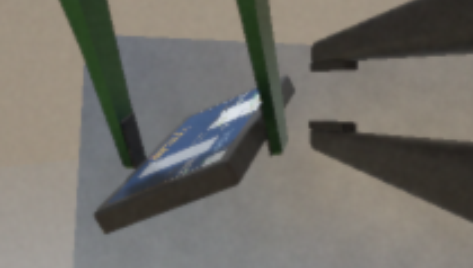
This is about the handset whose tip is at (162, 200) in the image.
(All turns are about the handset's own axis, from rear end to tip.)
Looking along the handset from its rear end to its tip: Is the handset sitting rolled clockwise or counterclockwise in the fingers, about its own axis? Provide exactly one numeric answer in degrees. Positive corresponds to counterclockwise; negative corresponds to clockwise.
-16

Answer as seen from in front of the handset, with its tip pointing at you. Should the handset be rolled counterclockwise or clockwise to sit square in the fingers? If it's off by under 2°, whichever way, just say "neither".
Clockwise

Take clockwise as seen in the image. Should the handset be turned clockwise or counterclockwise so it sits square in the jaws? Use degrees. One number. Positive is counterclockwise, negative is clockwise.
-16
